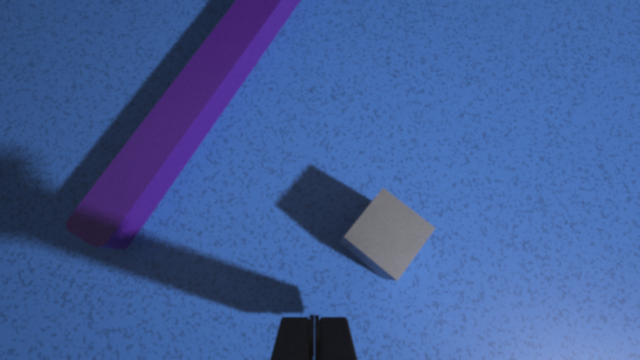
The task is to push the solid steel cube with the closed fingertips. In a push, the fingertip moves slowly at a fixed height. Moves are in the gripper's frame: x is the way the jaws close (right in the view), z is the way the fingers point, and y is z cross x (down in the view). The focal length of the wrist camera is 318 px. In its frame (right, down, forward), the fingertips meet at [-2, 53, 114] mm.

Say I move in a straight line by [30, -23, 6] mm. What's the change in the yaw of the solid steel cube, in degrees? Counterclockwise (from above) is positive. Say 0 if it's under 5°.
42

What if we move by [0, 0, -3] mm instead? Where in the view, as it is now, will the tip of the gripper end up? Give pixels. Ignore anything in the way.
[314, 330]
